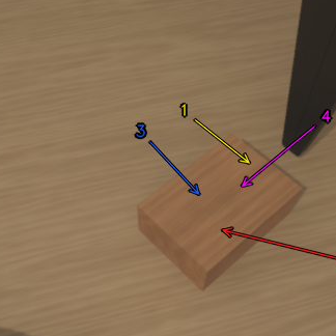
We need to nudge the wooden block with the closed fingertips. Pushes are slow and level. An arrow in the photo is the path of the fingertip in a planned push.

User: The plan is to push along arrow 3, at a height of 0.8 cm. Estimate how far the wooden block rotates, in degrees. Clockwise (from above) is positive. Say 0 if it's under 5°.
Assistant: 0
